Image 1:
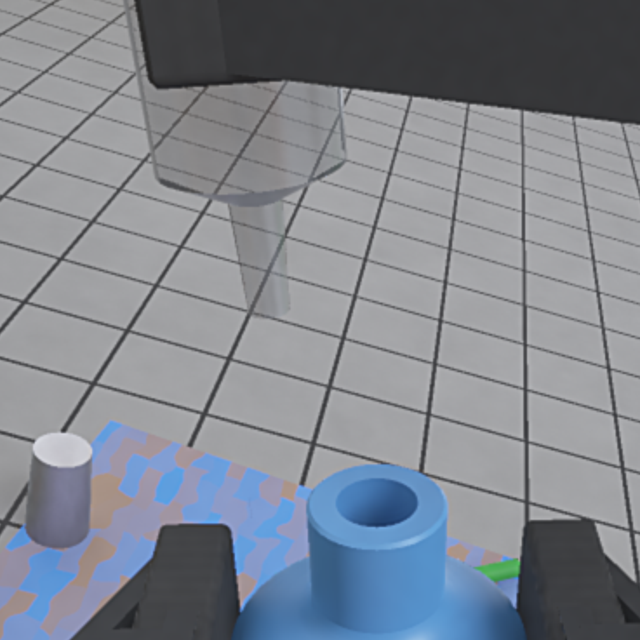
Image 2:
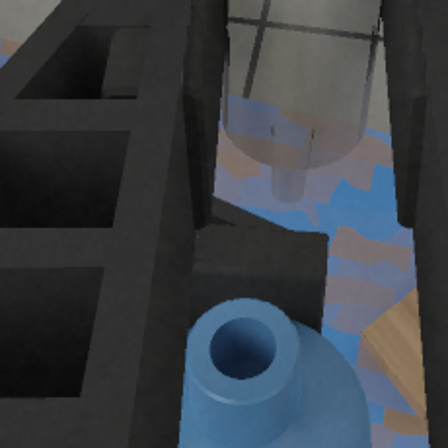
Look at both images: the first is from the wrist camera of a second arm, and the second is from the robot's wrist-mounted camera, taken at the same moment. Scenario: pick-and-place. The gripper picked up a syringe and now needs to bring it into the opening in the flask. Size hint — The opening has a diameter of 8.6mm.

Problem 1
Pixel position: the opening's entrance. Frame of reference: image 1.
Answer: (376, 502)
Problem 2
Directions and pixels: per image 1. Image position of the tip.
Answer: (269, 310)
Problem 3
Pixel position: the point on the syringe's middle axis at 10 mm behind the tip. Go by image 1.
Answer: (256, 207)
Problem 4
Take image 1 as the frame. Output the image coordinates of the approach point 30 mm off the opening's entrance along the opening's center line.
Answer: (373, 222)
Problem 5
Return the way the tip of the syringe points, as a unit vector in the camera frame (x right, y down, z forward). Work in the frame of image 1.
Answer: [0.06, 0.82, 0.57]
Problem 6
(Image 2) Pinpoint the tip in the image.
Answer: (288, 190)
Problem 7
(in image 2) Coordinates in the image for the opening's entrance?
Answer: (243, 347)
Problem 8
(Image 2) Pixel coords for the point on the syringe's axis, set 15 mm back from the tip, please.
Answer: (294, 106)
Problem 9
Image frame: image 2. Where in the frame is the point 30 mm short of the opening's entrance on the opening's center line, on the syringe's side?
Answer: (235, 203)
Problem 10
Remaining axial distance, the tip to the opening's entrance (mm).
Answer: 19 mm
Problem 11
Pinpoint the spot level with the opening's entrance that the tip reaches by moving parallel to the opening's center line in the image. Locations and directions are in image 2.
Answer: (288, 280)
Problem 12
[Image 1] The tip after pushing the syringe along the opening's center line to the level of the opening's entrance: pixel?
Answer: (282, 475)
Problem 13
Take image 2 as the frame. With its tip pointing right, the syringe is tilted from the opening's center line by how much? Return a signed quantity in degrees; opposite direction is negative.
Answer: -3
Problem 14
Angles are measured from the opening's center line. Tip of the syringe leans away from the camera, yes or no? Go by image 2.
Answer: No
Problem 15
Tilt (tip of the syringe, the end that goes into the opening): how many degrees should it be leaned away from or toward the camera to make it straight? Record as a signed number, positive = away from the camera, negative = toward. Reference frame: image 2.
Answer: 2°
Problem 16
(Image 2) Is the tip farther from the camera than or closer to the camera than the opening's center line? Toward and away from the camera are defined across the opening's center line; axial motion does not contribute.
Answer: Farther
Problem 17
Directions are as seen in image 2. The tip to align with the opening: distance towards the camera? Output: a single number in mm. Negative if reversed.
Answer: 10
